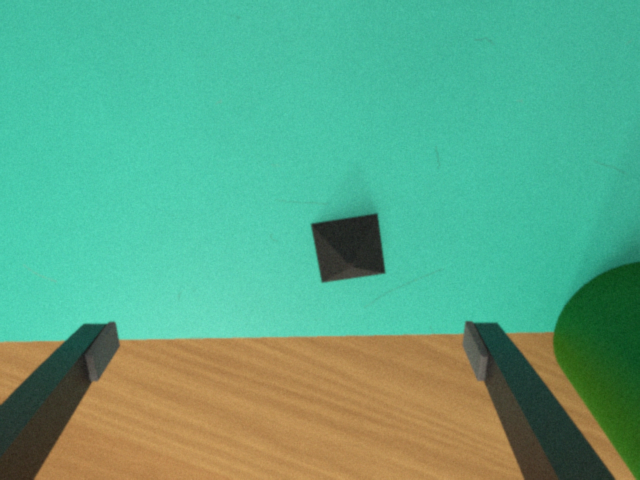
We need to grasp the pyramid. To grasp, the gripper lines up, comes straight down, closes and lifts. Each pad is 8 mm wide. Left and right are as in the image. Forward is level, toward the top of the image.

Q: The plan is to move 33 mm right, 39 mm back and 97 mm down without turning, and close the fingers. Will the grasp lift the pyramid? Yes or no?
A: No

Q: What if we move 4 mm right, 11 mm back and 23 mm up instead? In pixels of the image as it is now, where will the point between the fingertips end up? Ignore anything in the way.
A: [302, 421]

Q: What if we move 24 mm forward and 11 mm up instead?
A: [285, 272]

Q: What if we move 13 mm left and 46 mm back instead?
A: [251, 457]

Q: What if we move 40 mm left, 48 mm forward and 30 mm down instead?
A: [159, 140]
